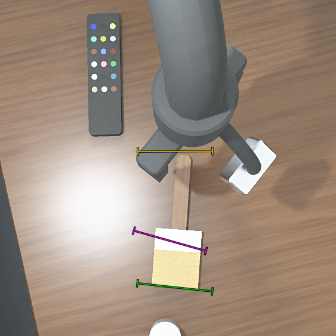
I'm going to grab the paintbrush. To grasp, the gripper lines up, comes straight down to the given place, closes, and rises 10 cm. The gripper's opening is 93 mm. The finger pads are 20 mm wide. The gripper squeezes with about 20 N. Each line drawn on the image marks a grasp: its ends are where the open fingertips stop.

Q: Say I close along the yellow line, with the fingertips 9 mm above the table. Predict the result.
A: It slips out of the fingers as they lift.
